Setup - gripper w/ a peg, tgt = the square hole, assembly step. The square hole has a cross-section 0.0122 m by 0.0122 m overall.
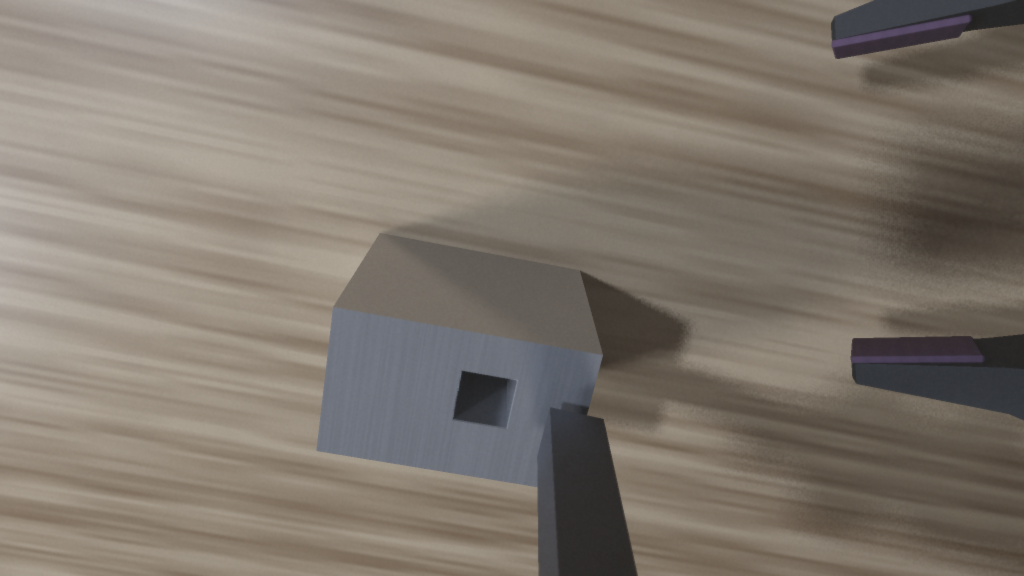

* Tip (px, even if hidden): [570, 436]
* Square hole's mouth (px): [484, 400]
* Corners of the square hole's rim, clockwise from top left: [462, 371], [517, 380], [506, 428], [452, 419]
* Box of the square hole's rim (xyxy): [452, 371, 517, 428]
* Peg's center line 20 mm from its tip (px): [575, 484]
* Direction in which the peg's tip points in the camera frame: [0.03, -0.26, 0.96]
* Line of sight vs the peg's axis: 27°
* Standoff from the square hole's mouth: 6 mm
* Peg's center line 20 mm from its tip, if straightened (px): [578, 493]
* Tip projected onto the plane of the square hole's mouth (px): [568, 423]
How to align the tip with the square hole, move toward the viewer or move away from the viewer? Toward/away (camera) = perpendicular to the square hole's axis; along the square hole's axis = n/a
Toward
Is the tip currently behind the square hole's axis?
Yes
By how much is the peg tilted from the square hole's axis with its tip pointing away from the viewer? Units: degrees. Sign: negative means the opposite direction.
5
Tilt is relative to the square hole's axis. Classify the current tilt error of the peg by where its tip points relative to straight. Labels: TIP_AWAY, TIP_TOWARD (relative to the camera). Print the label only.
TIP_AWAY
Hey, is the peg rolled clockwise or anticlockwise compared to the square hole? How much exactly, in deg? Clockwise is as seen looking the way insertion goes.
1° clockwise
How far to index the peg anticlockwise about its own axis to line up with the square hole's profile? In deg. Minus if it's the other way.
1
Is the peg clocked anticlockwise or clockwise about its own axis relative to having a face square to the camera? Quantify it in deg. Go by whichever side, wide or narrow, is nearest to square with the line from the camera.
19° clockwise
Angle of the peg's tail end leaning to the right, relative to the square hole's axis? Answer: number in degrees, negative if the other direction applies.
-1
